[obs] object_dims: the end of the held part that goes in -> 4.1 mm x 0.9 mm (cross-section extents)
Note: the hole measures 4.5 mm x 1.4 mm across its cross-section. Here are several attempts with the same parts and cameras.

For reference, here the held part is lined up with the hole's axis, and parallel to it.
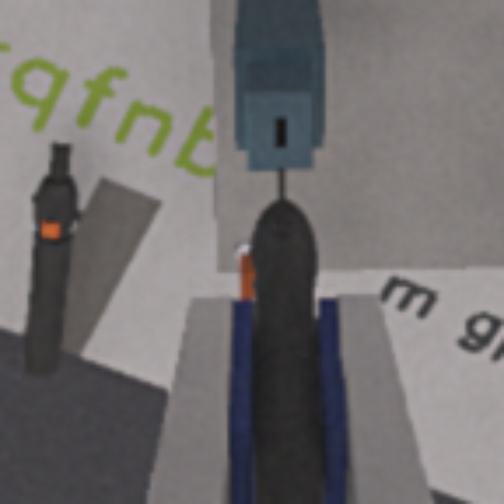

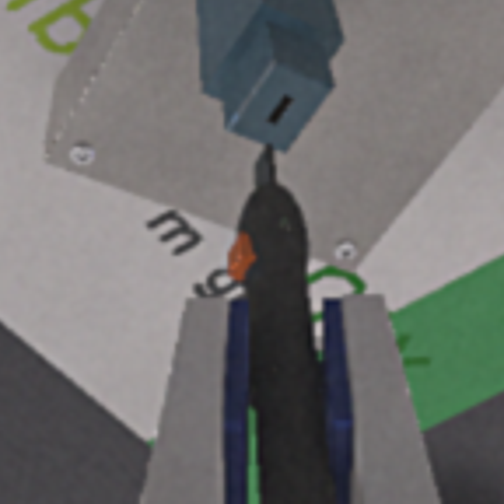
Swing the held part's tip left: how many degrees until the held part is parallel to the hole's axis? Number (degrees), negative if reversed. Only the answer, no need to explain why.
+1

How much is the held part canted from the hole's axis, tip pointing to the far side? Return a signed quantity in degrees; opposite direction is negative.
+1

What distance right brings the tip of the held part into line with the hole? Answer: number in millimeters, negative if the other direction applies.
+3.0
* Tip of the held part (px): [263, 155]
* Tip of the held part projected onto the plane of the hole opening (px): [259, 127]
